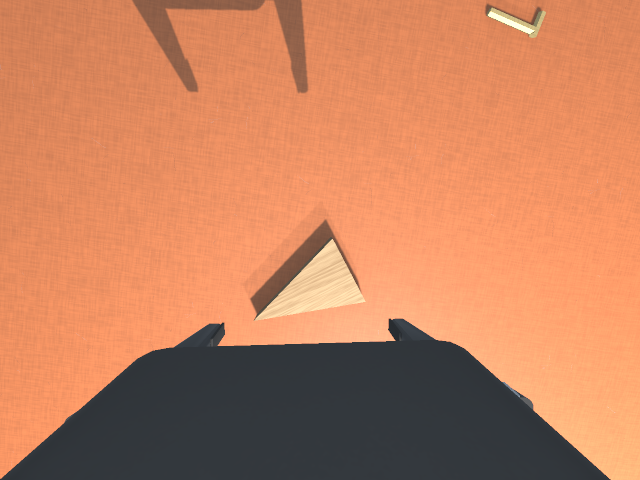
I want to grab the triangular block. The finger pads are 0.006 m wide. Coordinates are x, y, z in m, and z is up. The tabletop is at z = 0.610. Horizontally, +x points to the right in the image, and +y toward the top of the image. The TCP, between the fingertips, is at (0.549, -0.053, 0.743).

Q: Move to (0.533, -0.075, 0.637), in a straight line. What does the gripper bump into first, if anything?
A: Nothing

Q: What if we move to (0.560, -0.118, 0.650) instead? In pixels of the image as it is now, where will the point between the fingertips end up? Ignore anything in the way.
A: (322, 354)

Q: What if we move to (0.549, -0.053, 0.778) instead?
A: (307, 371)

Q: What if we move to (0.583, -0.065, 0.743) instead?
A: (381, 349)

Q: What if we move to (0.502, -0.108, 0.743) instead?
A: (205, 440)

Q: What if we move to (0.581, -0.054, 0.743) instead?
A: (377, 327)

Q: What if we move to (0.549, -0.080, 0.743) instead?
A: (307, 381)

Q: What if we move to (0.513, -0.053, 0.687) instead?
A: (251, 290)

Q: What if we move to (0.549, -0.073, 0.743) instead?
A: (307, 367)
